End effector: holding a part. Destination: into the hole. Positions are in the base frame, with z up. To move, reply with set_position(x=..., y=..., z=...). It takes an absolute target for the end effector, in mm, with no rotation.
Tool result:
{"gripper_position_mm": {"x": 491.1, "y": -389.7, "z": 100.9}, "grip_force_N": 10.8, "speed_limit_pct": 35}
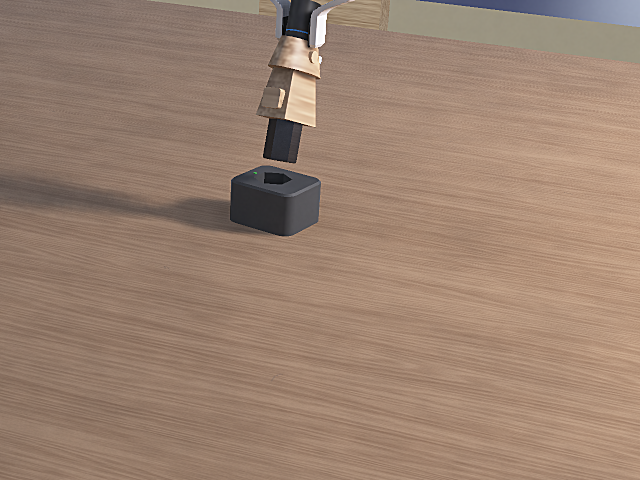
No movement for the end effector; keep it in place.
set_position(x=491.1, y=-389.7, z=100.9)
